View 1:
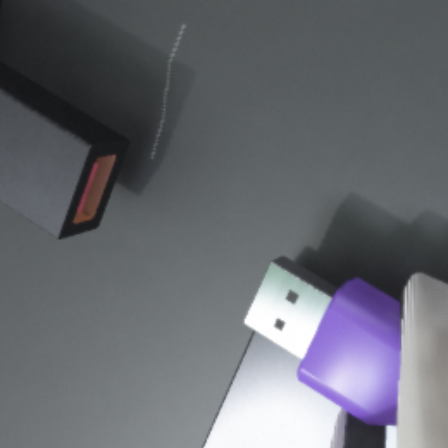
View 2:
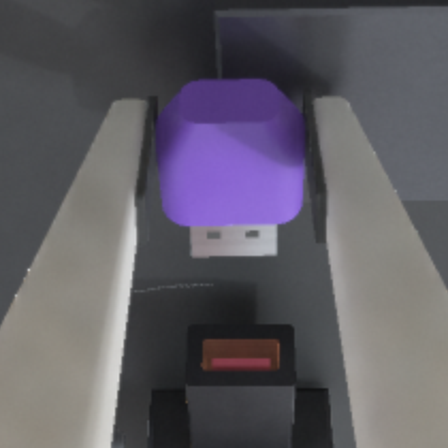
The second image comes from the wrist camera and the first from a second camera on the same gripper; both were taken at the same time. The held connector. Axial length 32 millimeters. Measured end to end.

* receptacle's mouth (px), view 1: x=94, y=189
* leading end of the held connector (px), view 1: x=262, y=288
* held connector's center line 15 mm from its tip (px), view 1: x=341, y=336
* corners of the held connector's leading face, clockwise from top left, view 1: x=270, y=260, x=282, y=254, x=255, y=314, x=242, y=323
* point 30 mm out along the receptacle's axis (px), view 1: x=239, y=280
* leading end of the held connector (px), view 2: x=233, y=242
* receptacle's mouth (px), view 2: x=240, y=354
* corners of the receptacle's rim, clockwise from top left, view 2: x=202, y=339, x=278, y=339, x=279, y=369, x=201, y=370
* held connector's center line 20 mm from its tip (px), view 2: x=231, y=158
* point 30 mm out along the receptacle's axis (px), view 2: x=240, y=258
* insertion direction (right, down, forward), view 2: [0.00, 0.73, 0.68]
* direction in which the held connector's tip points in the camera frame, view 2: [0.01, 0.73, 0.68]
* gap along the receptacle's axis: 34.1 mm
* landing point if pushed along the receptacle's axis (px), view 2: x=234, y=354
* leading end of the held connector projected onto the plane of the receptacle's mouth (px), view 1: x=96, y=184

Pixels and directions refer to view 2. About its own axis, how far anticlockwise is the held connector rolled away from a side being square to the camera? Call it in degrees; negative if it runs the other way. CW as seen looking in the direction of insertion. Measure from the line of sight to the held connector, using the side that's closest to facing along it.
-1.0

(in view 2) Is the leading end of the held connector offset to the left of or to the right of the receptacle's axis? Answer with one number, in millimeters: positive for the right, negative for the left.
-1.0

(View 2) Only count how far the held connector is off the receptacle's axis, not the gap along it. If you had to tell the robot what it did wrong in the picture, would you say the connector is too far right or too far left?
I'd say it's too far left.

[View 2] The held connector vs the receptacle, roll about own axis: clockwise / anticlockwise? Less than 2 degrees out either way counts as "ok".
ok

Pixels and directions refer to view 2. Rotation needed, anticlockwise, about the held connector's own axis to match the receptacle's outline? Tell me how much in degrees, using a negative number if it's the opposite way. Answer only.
-0.6

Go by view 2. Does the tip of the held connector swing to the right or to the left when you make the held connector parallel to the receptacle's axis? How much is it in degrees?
left, 0.7 degrees
